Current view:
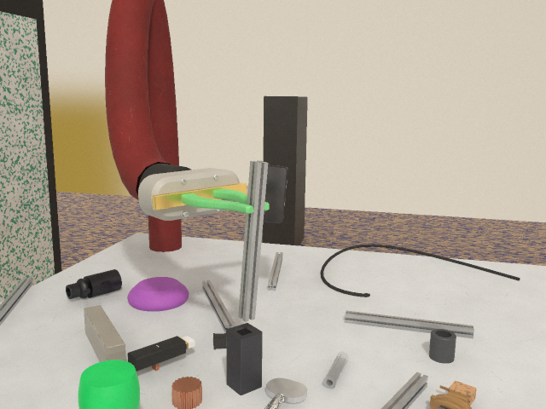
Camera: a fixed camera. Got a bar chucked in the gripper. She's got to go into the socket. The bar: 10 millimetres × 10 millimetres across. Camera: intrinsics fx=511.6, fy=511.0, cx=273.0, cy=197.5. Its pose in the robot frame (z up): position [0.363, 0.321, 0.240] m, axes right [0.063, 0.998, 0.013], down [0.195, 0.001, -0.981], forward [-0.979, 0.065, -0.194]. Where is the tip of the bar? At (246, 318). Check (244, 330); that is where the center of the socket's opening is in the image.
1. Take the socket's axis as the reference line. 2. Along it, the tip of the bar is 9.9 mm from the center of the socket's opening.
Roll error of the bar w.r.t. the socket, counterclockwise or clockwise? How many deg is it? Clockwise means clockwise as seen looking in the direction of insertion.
Unclear from this view: somewhere between 10 degrees clockwise and 29 degrees counterclockwise. I'd look again from closer, or from another side.

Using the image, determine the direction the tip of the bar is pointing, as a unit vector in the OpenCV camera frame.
[-0.09, 0.97, 0.22]

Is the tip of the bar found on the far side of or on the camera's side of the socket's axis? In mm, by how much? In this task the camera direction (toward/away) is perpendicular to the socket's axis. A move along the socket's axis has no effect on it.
Far side, 3 mm

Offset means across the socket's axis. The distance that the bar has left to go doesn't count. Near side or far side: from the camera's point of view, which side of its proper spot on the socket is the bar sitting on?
Far side

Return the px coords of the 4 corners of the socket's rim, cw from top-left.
(235, 330), (245, 326), (253, 331), (242, 334)

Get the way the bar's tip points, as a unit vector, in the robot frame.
[-0.03, -0.07, -1.00]

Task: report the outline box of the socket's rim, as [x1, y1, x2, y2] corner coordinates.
[235, 326, 253, 334]

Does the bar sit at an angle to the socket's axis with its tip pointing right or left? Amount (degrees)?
Left, 4 degrees

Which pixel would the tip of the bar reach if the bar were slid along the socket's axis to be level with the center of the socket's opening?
(246, 329)

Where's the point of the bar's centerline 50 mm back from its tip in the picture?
(251, 261)

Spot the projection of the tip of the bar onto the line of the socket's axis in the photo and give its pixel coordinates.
(244, 319)

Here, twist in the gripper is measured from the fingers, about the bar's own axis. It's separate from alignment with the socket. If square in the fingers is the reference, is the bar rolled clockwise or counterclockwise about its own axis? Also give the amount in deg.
Can't tell exactly from this view: somewhere between 24 degrees clockwise and 15 degrees counterclockwise. A closer look or another angle would help.

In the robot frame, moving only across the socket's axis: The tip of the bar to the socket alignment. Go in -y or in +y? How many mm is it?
-y, 2 mm

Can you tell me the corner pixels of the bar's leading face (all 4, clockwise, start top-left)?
(238, 316), (248, 314), (254, 319), (245, 321)

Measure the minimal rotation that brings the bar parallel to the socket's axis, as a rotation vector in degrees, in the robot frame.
[4, -2, 0]

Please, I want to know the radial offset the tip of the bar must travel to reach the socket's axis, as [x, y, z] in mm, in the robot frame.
[3.1, -1.9, 0.0]

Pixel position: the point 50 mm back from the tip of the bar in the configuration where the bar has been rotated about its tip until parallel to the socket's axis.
(246, 260)

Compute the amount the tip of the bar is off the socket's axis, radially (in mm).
4 mm
